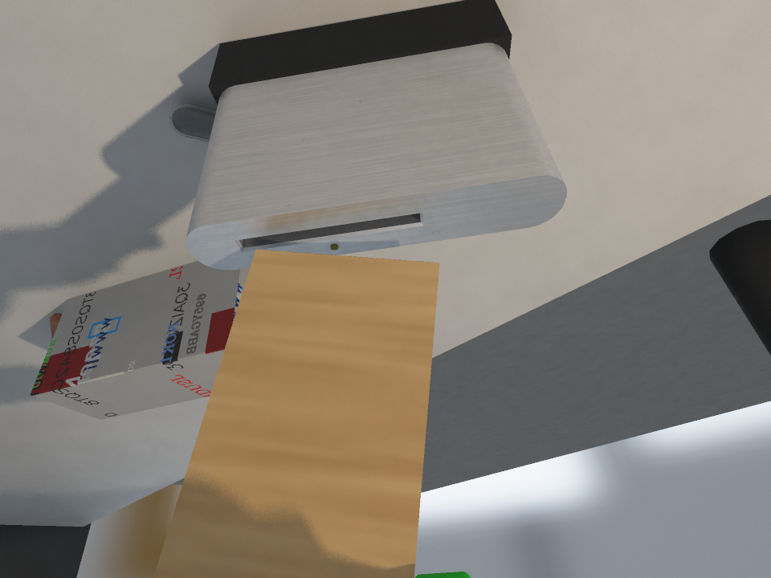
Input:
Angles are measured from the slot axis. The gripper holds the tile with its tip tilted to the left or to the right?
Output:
The tip is tilted to the right.

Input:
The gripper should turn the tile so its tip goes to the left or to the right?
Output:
So the tip goes to the left.

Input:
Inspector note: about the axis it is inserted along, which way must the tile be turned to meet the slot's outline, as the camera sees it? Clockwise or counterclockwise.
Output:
counterclockwise

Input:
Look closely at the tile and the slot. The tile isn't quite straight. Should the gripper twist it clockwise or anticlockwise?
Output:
anticlockwise

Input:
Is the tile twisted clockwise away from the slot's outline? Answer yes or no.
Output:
Yes

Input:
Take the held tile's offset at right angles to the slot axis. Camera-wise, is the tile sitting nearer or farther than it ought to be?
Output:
farther

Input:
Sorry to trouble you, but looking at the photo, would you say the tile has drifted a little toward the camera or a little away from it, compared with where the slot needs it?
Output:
away

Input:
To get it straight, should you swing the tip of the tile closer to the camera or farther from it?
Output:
farther

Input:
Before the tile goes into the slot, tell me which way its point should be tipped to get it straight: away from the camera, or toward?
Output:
Away

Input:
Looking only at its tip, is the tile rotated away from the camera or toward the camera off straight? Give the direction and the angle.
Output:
Toward the camera, 8.0°

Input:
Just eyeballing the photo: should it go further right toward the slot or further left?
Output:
It should go further left.

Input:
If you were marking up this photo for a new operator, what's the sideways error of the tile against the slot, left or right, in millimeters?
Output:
Right, 3.8 mm
